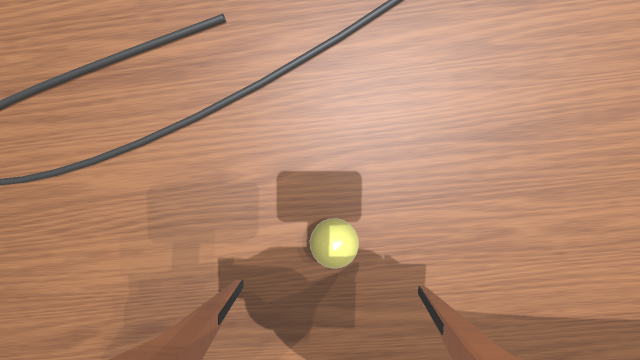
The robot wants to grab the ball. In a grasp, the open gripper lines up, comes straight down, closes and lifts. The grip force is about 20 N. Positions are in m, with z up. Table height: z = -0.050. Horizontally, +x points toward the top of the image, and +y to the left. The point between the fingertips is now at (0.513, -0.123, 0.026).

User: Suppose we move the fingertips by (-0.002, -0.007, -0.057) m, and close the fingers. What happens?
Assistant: It's held firmly, and lifts cleanly.

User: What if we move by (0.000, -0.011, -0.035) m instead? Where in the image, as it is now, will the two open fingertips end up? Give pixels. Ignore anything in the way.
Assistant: (280, 255) and (419, 259)

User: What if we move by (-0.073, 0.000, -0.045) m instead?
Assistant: (267, 353) and (393, 359)

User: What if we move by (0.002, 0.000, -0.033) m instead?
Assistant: (260, 253) and (401, 257)
